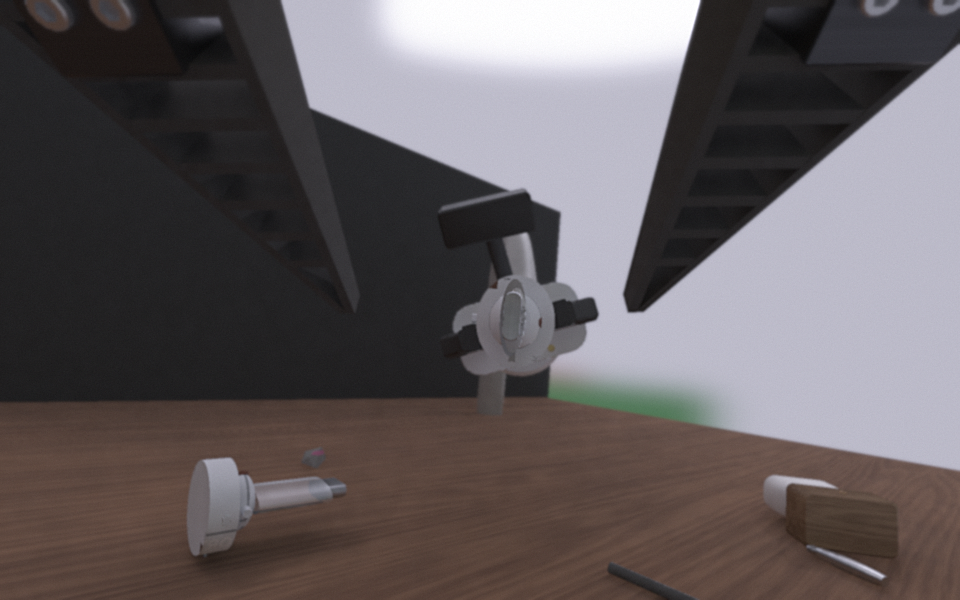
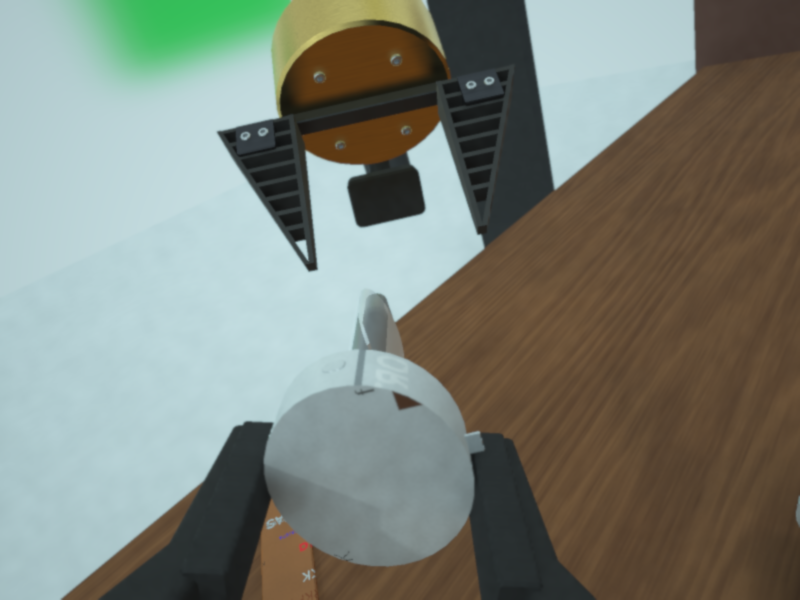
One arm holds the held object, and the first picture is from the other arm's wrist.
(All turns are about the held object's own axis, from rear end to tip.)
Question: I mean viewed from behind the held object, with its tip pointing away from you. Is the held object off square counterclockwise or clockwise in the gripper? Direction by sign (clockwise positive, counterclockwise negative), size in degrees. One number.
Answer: -20
